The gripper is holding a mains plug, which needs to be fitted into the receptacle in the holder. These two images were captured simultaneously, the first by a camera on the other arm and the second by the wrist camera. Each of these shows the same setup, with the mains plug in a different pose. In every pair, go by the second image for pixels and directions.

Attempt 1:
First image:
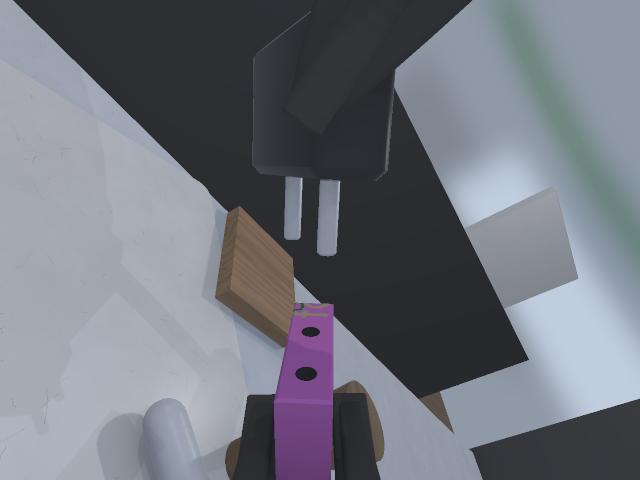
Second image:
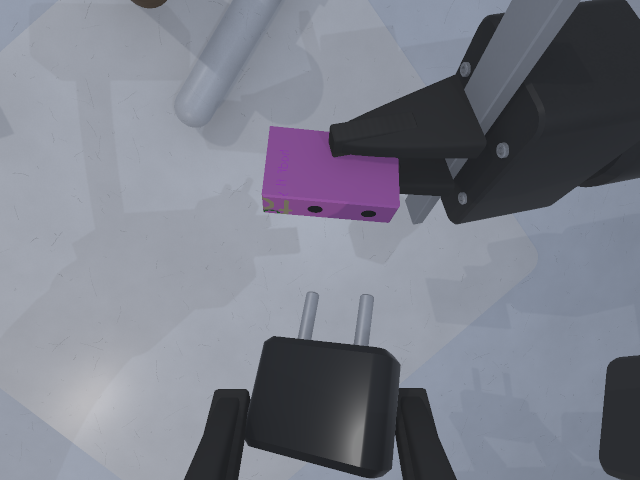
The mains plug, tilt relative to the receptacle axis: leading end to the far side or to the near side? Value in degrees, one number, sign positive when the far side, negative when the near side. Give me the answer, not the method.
2

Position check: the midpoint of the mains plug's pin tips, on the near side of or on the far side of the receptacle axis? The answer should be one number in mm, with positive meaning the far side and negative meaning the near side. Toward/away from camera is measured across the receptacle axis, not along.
0.4
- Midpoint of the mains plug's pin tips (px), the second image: (339, 294)
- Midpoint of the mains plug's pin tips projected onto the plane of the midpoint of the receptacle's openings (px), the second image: (341, 212)
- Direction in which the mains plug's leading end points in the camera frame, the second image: [0.18, -0.90, 0.40]

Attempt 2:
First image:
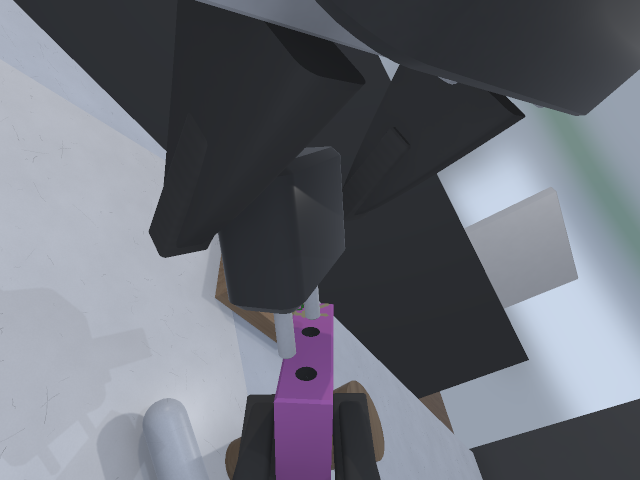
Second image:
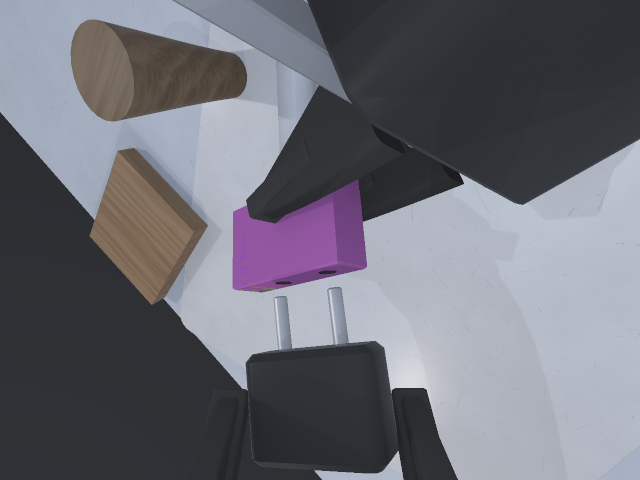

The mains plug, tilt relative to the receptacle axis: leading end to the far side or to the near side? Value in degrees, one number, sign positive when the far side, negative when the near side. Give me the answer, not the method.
-4

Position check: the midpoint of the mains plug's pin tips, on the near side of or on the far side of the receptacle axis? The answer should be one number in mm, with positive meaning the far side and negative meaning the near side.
2.6
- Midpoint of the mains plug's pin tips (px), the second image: (306, 292)
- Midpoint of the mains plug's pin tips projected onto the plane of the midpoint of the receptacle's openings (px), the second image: (305, 279)
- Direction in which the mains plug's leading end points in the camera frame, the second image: [-0.11, -0.97, 0.22]
